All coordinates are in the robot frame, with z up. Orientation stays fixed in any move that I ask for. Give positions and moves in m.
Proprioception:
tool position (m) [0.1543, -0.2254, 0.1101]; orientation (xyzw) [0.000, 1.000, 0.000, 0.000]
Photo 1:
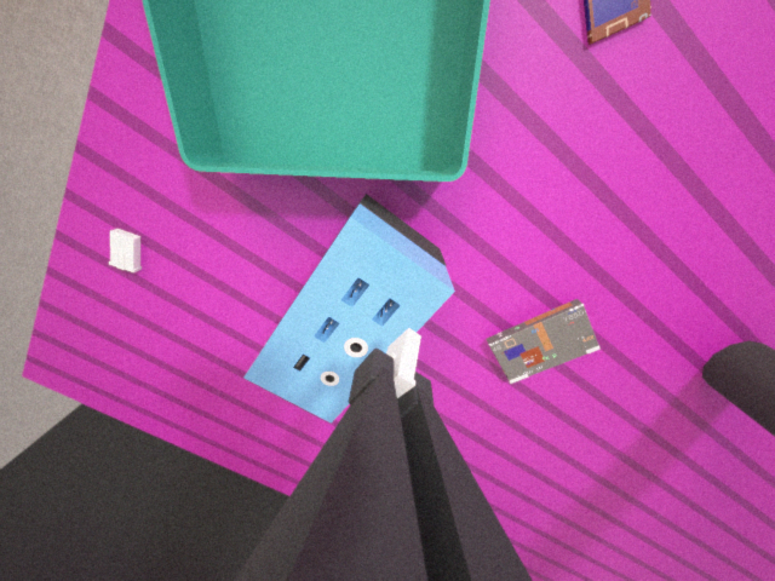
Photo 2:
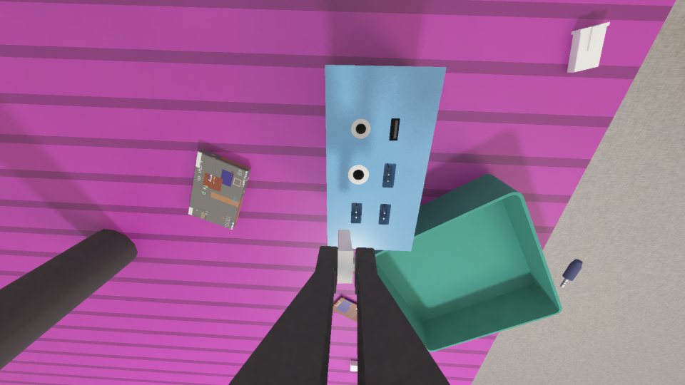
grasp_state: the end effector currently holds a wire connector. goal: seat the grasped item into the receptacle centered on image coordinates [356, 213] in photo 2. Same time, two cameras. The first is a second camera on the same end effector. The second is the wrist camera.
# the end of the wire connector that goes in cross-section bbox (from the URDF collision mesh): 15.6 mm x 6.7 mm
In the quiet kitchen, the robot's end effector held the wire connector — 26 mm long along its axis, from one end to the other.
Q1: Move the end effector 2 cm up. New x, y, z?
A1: [0.1543, -0.2254, 0.1301]
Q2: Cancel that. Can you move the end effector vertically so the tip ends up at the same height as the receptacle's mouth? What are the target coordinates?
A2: [0.1543, -0.2254, 0.0861]
